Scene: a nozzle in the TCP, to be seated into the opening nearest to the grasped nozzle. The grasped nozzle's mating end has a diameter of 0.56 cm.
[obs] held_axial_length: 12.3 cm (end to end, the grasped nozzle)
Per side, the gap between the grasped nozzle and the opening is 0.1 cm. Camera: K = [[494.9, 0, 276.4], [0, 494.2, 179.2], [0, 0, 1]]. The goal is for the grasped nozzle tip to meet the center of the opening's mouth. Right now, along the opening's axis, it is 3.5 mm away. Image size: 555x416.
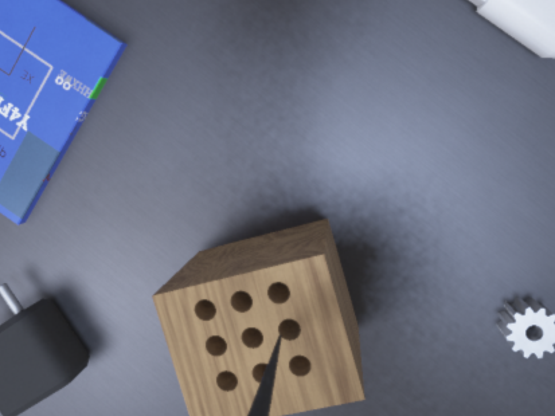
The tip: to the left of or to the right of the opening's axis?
Left

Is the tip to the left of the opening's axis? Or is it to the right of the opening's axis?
Left

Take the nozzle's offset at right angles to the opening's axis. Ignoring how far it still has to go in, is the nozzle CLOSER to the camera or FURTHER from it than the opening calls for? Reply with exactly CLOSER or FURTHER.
FURTHER

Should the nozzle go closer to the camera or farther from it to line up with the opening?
Closer
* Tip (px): [280, 336]
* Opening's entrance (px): [289, 329]
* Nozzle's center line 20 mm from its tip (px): [271, 367]
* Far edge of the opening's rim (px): [286, 340]
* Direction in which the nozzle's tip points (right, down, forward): [0.13, -0.12, 0.98]
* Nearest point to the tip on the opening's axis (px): [288, 334]
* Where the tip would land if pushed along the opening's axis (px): [281, 331]
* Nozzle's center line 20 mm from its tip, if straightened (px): [271, 367]
